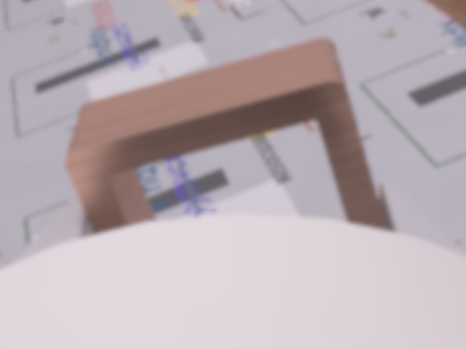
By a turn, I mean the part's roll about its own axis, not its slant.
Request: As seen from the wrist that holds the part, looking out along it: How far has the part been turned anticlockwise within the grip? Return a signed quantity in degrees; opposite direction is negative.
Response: +16
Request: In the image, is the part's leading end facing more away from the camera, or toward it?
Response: Away
